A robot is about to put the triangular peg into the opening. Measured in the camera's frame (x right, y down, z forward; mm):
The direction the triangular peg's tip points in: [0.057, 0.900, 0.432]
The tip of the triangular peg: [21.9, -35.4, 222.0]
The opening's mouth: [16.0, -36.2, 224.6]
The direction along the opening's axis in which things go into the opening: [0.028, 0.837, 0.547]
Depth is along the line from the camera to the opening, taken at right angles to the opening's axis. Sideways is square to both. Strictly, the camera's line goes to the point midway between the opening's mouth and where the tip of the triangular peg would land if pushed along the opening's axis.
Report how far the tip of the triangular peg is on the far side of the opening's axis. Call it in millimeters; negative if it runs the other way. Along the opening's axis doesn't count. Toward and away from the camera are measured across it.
-2.2

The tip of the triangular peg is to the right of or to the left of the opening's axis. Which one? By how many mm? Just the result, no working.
6.0 mm right

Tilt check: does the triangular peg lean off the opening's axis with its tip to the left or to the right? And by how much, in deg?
2 degrees right

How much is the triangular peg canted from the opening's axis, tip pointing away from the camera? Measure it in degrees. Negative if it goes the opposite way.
-7
